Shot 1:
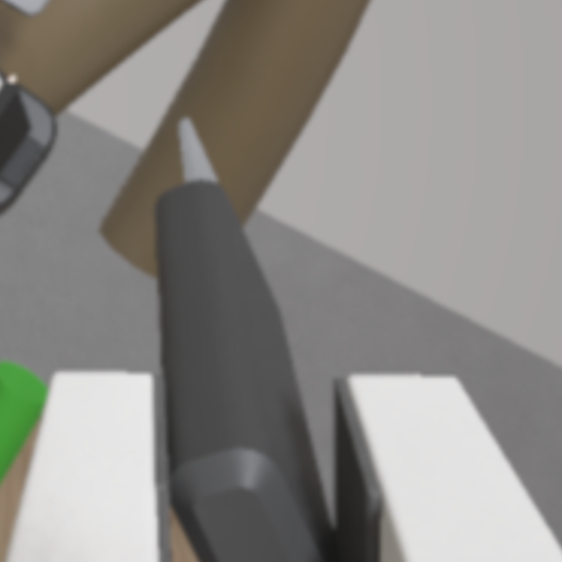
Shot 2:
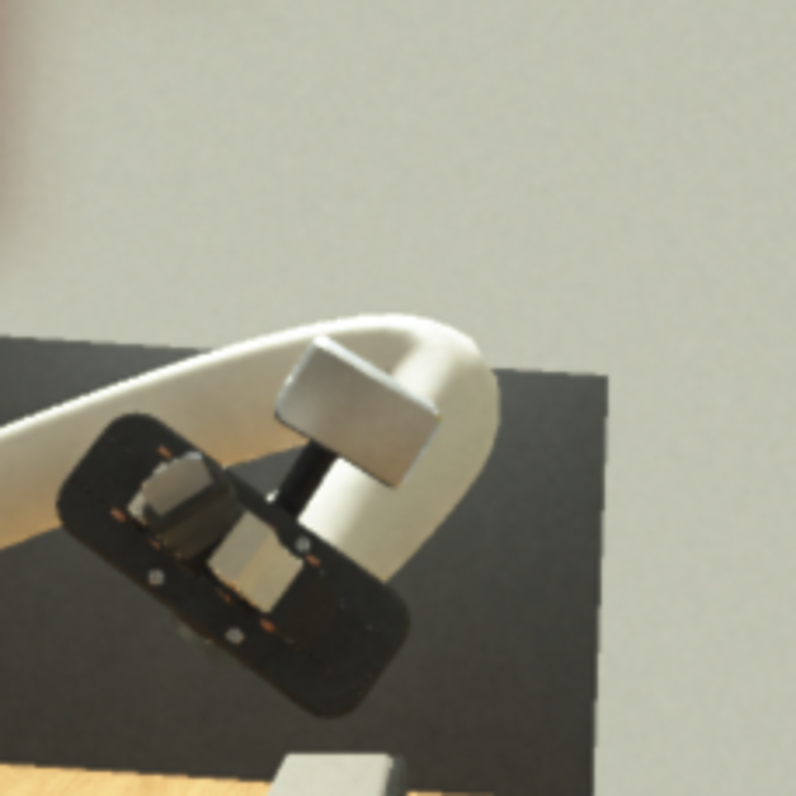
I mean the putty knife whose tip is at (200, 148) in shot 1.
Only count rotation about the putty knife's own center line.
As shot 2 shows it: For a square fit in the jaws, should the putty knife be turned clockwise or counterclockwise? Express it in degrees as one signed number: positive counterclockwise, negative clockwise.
21
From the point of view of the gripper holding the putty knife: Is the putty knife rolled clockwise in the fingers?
no
